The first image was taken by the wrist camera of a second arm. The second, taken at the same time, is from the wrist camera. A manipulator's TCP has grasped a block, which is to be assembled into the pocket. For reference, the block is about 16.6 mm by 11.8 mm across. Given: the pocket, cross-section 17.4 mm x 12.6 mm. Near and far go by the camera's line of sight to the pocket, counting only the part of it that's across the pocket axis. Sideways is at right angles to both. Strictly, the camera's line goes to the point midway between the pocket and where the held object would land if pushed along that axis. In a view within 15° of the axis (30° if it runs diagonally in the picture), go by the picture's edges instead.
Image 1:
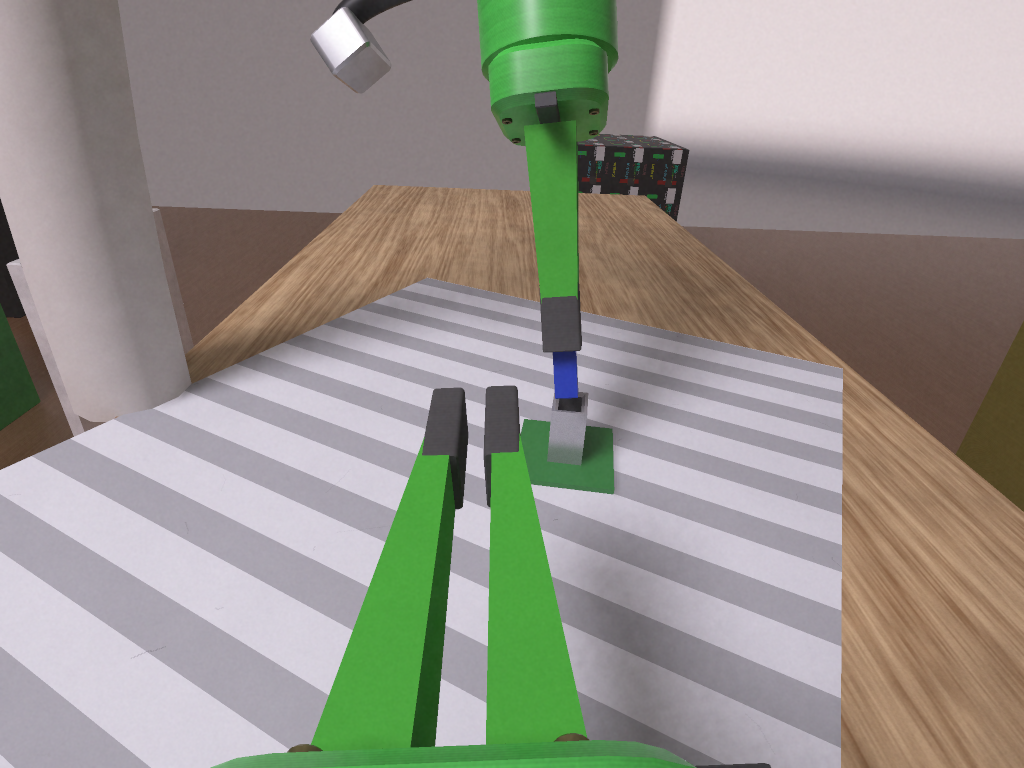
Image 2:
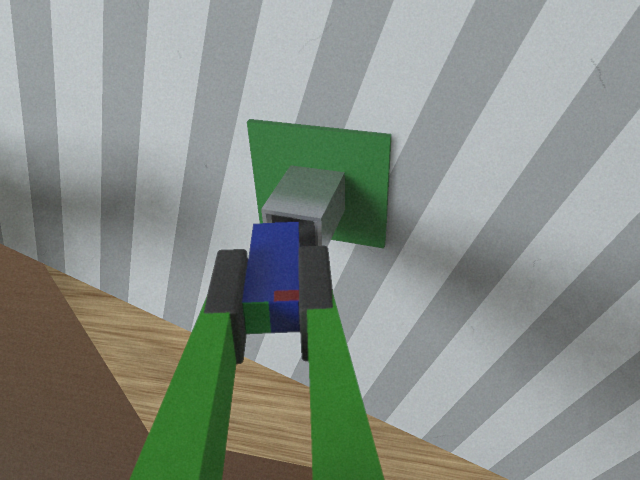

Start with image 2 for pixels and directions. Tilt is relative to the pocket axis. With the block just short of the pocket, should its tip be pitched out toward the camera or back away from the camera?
Out toward the camera
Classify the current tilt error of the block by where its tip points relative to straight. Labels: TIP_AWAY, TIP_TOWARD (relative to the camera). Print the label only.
TIP_AWAY
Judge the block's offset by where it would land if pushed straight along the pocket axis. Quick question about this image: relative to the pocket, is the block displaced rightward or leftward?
It's displaced leftward.
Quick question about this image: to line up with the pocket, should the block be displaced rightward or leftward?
It should be displaced rightward.
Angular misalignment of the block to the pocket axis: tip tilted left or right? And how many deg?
Left, 13°
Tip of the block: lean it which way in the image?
Right
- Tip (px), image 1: (567, 395)
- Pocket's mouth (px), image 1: (570, 401)
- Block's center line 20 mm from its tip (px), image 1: (565, 358)
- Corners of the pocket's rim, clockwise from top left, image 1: (560, 392), (582, 394), (581, 410), (557, 408)
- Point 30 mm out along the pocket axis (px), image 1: (575, 351)
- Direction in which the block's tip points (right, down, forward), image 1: [0.06, 0.99, 0.14]
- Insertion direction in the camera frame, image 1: [-0.04, 0.88, 0.48]
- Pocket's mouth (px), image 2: (292, 233)
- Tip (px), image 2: (276, 236)
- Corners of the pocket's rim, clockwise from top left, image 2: (269, 217), (313, 223), (314, 250), (272, 242)
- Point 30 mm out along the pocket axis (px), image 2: (263, 285)
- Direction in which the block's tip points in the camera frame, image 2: [-0.02, -0.50, 0.86]
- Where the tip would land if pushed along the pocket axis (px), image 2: (281, 227)
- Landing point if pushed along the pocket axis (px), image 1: (566, 404)
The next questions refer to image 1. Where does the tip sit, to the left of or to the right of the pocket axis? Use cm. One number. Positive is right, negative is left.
-0.2
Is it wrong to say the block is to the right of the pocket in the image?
Yes
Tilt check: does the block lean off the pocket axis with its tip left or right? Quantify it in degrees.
Right, 9°
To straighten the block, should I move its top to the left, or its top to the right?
Top to the right
